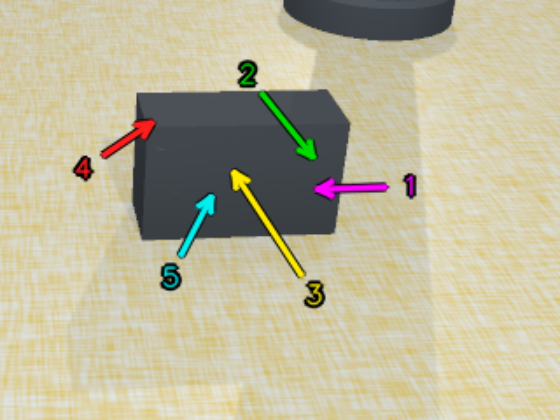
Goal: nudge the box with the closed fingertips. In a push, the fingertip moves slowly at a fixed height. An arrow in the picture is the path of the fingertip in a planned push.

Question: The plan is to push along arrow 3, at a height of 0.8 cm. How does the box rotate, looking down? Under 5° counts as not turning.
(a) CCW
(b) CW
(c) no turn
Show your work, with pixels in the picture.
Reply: The push goes from [301, 274] to [234, 172].
In the picture, it goes mostly up.
The center of mass is at [236, 163]. Projected to the push's height, it's at [233, 198].
The push's line passes right of the center of mass.
Pushing up, right of the center of mass, turns it counterclockwise.
Answer: a
